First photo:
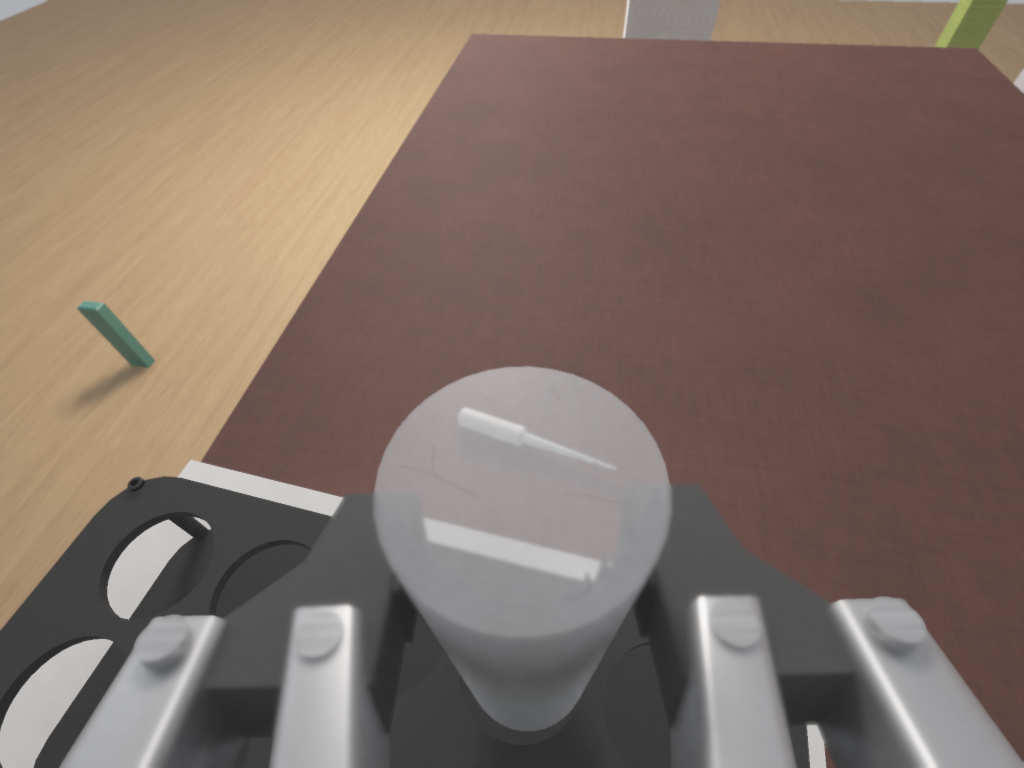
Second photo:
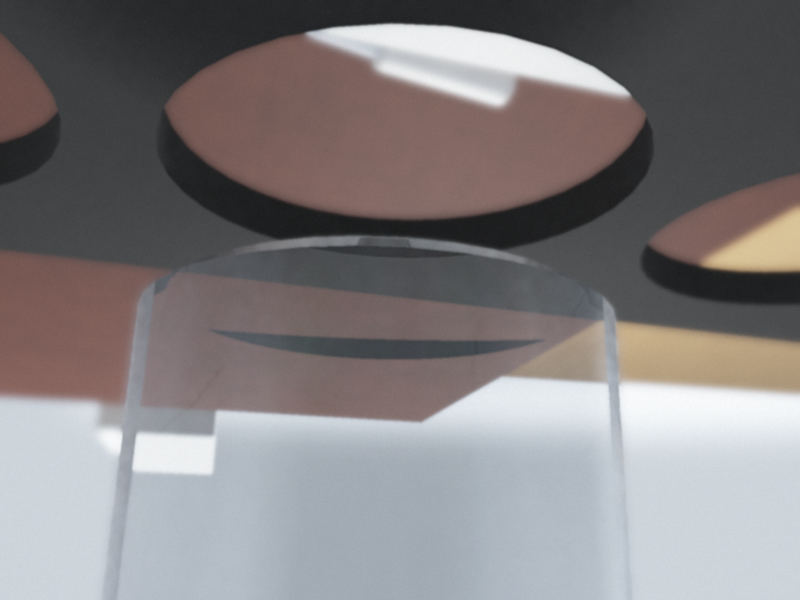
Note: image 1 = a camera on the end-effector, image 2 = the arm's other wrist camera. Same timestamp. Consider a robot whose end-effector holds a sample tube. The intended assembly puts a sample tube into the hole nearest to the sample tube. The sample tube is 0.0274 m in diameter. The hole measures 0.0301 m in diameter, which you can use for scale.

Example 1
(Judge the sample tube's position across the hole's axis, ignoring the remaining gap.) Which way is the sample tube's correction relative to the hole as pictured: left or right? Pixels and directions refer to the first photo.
Left
